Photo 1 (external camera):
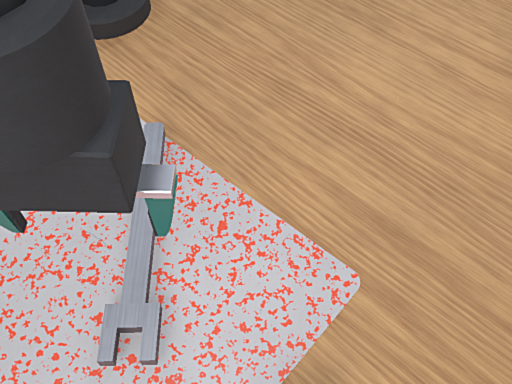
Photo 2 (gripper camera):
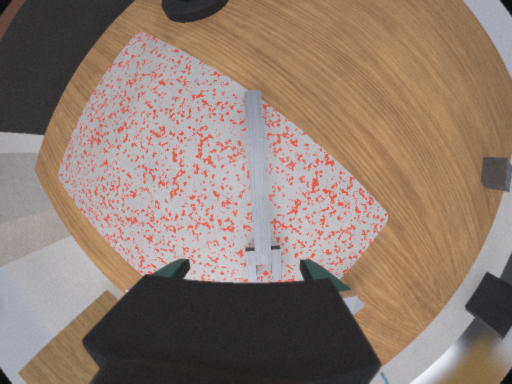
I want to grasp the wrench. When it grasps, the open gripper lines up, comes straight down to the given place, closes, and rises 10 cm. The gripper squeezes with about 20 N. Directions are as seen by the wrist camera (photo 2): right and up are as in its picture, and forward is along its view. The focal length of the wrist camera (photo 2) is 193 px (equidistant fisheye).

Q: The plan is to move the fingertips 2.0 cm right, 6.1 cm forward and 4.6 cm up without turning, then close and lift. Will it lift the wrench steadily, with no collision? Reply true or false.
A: true
